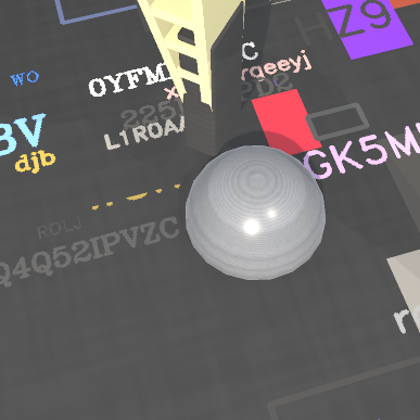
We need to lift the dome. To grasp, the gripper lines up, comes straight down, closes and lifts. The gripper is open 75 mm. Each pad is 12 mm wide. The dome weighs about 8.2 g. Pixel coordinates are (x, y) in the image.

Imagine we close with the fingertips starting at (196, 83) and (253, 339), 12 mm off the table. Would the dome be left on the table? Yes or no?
Yes
